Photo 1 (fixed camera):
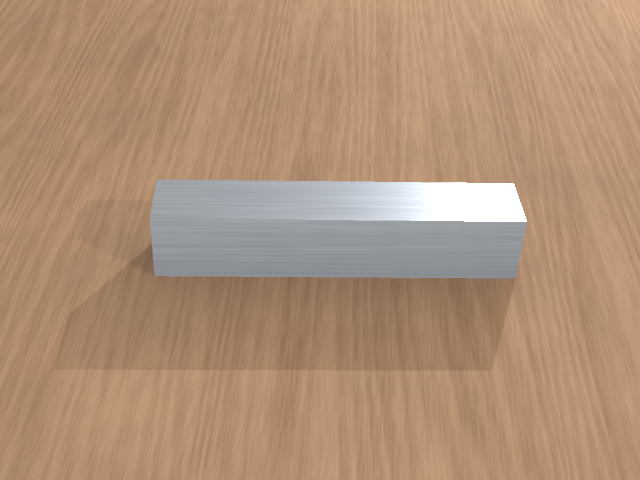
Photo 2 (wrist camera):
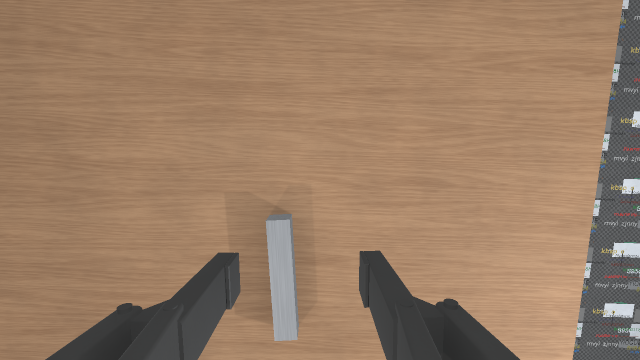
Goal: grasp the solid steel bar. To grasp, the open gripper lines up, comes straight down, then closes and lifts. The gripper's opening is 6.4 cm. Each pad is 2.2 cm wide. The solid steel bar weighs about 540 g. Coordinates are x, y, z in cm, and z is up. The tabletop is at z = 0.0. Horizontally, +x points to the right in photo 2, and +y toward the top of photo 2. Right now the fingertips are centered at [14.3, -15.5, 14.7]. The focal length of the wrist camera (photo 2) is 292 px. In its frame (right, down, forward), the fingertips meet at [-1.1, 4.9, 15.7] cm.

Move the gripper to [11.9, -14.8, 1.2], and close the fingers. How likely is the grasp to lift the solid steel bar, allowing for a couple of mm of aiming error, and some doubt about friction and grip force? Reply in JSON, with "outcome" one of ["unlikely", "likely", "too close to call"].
{"outcome": "too close to call"}
